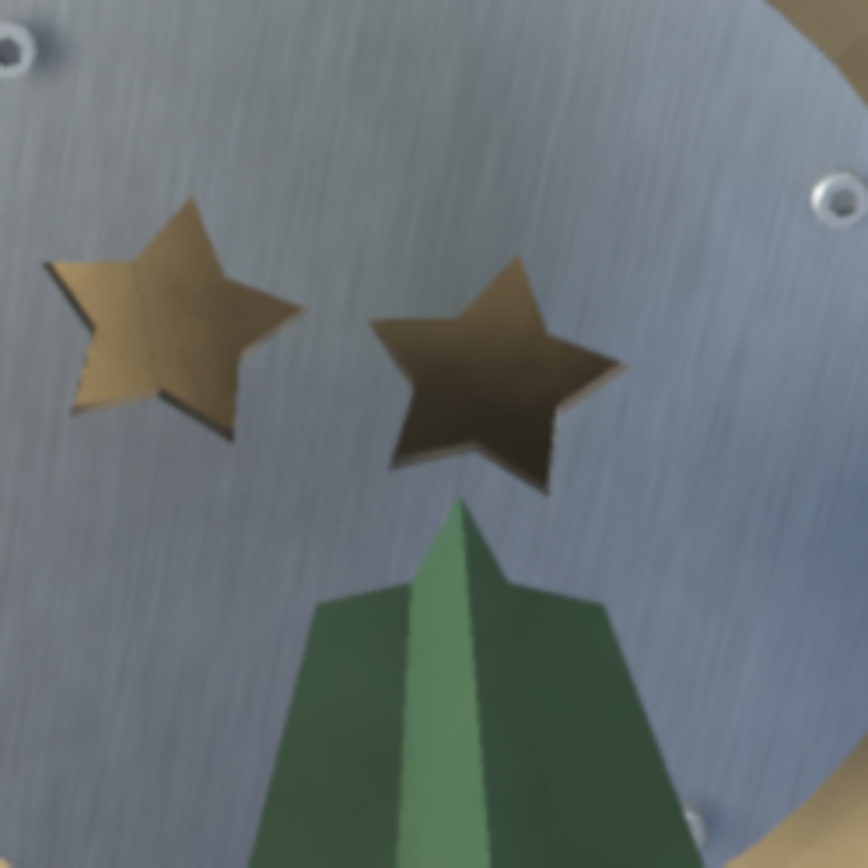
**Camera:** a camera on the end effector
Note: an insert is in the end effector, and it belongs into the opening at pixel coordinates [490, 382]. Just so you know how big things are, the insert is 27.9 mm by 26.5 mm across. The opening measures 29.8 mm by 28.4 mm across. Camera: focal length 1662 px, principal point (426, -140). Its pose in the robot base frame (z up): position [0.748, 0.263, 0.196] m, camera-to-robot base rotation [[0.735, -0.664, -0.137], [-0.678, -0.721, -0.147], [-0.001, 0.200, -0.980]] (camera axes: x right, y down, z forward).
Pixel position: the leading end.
(460, 653)
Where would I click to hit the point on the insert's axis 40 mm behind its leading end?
(469, 814)
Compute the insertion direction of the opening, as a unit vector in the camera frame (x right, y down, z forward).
[0.00, -0.20, 0.98]
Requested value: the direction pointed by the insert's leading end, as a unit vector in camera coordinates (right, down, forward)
[0.00, 0.18, 0.98]
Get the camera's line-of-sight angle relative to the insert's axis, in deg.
15.3 degrees
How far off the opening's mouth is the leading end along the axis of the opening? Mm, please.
27.0 mm
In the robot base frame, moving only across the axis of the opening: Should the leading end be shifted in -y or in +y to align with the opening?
+y
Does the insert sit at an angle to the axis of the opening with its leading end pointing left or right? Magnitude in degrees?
Left, 0.9 degrees
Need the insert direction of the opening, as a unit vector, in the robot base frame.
[0.00, 0.00, -1.00]
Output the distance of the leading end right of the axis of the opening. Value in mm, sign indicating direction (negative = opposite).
-4.5
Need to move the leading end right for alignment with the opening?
Yes
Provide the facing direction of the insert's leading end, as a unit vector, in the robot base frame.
[-0.25, -0.27, -0.93]
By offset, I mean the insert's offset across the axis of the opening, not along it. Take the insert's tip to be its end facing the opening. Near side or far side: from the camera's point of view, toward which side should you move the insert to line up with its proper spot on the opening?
Near side
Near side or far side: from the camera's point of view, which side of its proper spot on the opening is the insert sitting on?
Far side
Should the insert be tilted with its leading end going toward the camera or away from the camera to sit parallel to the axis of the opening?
Toward
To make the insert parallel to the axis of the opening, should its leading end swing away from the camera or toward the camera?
Toward
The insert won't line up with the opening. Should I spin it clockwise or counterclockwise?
Spin it 10.7° clockwise.
